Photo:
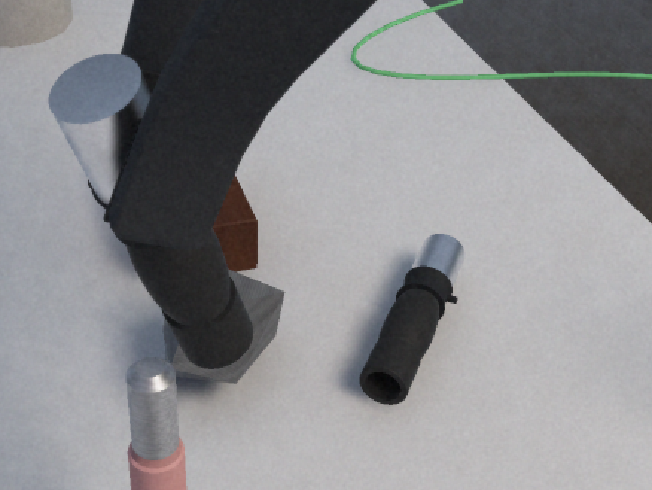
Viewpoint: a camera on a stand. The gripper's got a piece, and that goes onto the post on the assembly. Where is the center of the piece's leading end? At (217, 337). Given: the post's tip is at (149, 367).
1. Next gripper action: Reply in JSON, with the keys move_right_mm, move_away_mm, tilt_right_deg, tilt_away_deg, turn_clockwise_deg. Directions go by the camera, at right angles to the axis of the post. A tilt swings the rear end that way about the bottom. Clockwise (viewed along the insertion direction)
{"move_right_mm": -13.0, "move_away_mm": -1.9, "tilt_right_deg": 15, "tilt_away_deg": 13, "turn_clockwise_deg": 0}
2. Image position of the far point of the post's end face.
(149, 357)
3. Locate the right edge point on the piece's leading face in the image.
(253, 330)
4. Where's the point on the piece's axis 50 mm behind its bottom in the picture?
(131, 161)
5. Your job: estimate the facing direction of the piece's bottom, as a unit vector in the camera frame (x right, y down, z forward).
[0.26, 0.62, 0.74]
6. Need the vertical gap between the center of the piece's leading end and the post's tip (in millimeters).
4.8 mm
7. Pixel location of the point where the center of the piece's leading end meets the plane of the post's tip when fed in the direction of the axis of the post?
(218, 356)
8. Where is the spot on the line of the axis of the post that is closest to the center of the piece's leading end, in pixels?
(148, 348)
